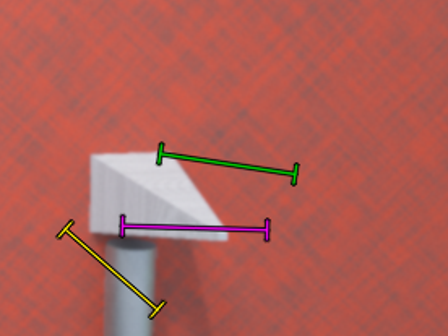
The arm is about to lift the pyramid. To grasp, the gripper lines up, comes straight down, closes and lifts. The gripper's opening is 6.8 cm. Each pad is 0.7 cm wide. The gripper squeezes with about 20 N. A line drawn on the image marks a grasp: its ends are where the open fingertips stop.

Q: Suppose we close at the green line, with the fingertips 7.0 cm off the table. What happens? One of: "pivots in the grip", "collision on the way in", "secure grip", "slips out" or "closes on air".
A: closes on air
